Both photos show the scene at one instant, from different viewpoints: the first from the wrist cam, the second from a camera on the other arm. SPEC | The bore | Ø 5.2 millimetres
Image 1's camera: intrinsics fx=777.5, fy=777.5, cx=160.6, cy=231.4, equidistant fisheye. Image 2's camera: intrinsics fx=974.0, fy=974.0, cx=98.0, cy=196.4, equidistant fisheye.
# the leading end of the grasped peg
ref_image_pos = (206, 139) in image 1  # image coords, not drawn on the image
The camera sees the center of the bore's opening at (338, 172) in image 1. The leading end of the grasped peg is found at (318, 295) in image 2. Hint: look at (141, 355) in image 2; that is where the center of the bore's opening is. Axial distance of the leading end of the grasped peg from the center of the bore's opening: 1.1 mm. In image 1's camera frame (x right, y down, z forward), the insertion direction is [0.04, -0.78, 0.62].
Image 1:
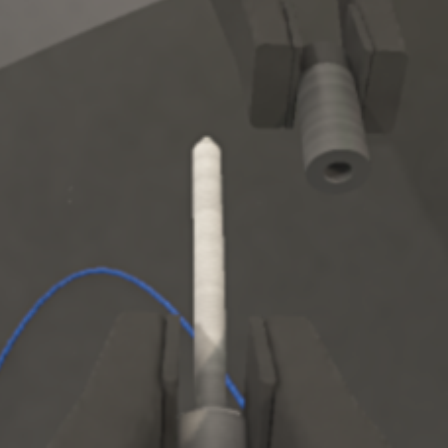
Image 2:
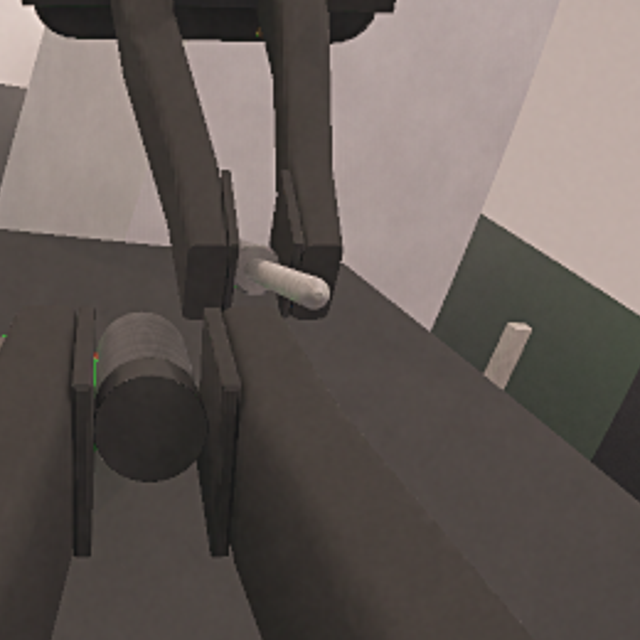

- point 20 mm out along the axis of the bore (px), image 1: (350, 257)
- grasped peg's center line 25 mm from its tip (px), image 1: (208, 261)
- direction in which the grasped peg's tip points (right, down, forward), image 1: [0.02, -0.84, 0.54]
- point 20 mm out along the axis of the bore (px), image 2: (137, 323)
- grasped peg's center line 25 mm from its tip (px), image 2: (283, 281)
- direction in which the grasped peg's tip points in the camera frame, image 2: [0.01, 0.00, -1.00]
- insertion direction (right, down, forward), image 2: [-0.01, 0.09, -1.00]
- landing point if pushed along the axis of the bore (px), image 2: (320, 296)
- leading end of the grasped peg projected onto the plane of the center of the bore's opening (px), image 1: (206, 134)
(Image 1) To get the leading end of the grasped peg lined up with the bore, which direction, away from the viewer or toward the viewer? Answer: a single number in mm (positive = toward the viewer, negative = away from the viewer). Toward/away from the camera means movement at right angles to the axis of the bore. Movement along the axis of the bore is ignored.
-12.3
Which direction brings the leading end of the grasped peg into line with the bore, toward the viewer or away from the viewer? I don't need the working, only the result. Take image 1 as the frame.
away
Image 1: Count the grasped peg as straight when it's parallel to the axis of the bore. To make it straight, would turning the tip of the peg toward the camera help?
No
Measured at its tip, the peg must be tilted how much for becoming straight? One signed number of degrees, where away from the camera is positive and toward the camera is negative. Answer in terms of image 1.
+6°
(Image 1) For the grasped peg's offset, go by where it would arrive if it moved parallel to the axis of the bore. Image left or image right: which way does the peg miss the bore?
Image left
